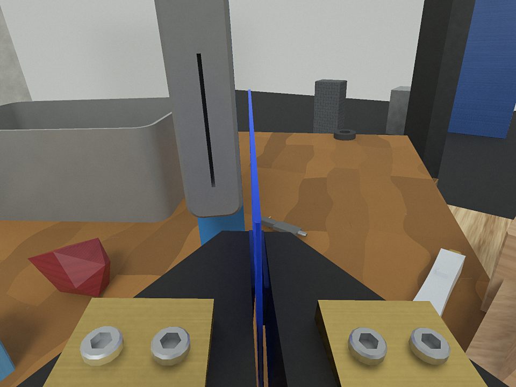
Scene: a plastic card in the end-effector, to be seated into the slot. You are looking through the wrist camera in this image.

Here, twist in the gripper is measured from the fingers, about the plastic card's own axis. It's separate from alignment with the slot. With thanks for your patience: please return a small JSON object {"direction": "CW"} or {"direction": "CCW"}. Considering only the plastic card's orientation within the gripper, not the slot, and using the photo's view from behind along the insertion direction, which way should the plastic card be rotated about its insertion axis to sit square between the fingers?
{"direction": "CW"}
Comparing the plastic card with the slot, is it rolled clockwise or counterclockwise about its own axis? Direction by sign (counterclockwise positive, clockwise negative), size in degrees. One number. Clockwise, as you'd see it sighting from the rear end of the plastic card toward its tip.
-1
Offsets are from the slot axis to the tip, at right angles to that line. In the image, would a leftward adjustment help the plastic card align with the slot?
Yes
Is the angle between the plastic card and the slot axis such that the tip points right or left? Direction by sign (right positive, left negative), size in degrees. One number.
4
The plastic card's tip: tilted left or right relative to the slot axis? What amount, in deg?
right, 4°
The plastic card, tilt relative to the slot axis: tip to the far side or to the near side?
near side
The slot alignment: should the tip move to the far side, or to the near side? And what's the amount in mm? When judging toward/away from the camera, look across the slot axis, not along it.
near side, 11.2 mm
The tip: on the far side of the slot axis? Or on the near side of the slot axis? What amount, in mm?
far side, 11.2 mm
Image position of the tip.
(251, 160)
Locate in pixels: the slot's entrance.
(206, 126)
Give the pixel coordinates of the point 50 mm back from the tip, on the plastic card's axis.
(254, 233)
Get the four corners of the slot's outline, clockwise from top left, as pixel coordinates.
(196, 55), (201, 55), (215, 185), (211, 185)
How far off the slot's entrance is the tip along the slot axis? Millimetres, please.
Can't tell exactly from nearly end-on: roughly 4 to 19 mm. A side view would settle it.
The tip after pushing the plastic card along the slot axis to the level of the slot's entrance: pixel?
(249, 150)
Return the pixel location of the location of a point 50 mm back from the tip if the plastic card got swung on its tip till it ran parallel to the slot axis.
(266, 225)
